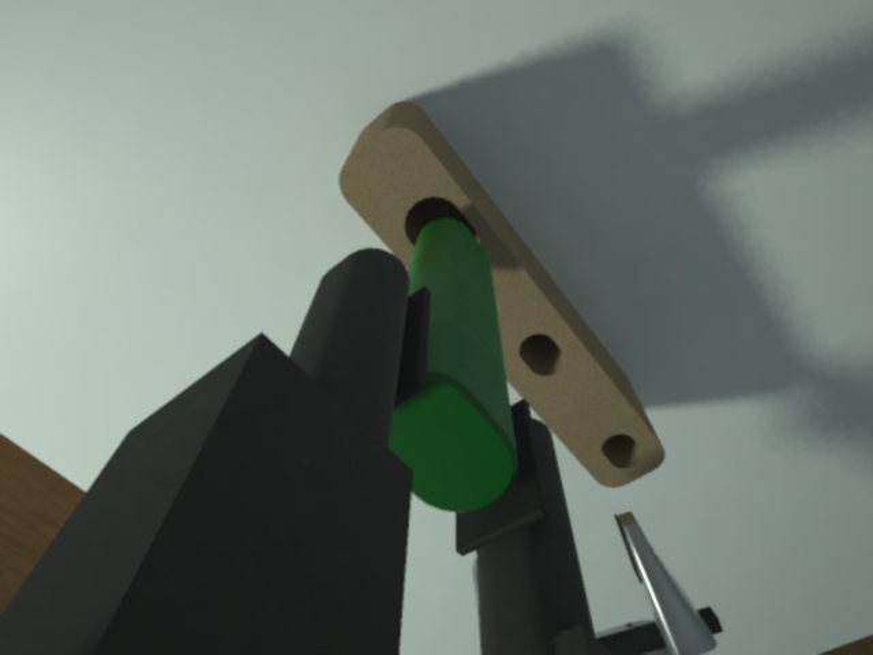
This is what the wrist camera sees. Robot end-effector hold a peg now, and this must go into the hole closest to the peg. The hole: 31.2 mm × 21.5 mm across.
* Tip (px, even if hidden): (453, 257)
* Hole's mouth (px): (442, 236)
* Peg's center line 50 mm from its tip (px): (450, 305)
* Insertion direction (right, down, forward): [-0.01, -0.49, 0.87]
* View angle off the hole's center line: 21°
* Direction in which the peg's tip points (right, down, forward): [0.05, -0.38, 0.92]
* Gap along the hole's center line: 9 mm
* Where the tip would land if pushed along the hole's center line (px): (453, 247)
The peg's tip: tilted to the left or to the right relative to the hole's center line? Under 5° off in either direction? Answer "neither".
neither
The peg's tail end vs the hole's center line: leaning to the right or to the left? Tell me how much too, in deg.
Left, 3°
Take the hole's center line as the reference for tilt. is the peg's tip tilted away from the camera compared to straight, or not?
yes
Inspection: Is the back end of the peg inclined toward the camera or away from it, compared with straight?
The back end is inclined 7° toward the camera.
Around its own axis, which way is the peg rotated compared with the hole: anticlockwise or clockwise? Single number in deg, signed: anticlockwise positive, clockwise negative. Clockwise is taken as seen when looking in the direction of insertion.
0
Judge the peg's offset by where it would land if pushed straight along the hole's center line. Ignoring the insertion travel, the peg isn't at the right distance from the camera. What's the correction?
Bring it closer to the camera.
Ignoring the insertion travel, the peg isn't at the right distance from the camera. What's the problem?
It's too far from the camera.
